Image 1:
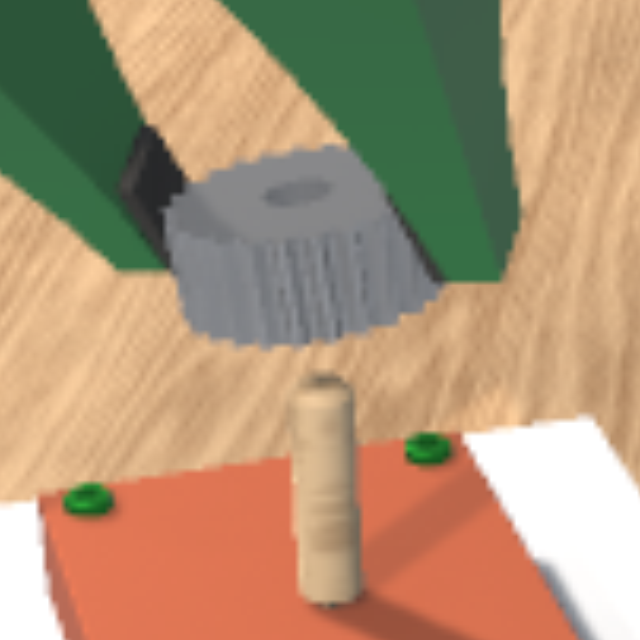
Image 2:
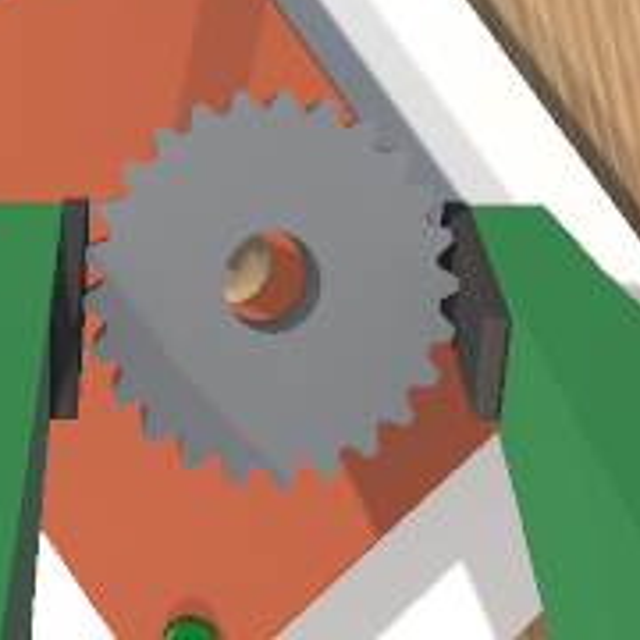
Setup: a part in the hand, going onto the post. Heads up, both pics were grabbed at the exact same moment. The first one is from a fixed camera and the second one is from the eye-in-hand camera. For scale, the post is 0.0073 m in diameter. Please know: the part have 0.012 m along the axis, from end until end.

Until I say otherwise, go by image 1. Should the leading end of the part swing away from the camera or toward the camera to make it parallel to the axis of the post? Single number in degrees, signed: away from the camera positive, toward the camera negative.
+4

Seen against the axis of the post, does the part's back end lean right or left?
left

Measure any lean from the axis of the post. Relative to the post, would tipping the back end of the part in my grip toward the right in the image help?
Yes

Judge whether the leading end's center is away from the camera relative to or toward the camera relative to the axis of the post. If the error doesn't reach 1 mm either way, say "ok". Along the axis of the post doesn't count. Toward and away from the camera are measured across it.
ok
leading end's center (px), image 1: (316, 294)
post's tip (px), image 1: (320, 382)
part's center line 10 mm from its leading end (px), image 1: (301, 208)
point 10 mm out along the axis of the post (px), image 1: (315, 300)
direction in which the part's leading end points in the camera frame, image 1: [0.15, 0.85, 0.51]
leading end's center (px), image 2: (259, 272)
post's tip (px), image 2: (233, 262)
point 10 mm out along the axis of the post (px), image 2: (256, 271)
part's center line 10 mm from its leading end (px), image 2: (270, 280)
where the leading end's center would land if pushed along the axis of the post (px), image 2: (234, 262)
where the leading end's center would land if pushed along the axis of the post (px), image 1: (320, 382)

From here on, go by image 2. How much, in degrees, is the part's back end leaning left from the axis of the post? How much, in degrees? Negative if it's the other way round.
+8

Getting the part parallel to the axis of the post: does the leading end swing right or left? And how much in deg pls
left, 8°
